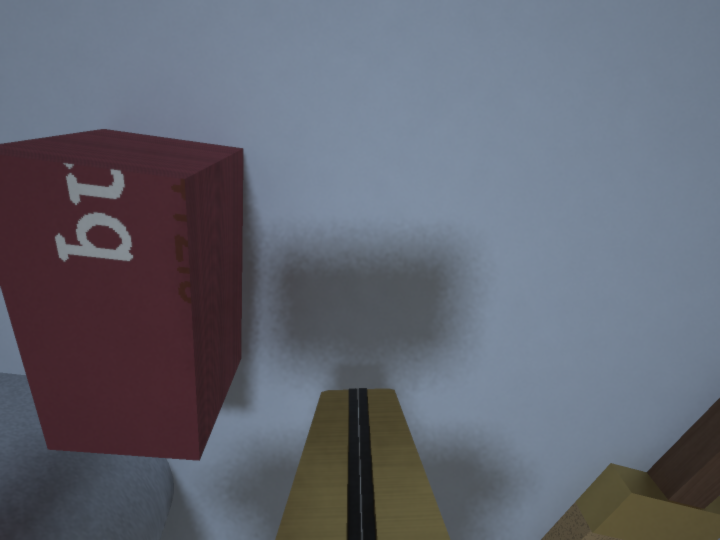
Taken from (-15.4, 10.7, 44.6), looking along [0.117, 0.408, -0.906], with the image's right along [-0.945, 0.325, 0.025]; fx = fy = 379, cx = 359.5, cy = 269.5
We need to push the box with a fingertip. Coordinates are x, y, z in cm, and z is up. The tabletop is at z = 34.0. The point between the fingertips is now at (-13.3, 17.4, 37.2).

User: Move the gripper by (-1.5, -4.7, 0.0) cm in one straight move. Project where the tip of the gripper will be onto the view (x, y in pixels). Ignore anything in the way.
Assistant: (350, 208)

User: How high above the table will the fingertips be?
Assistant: 3.2 cm

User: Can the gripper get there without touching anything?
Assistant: Yes
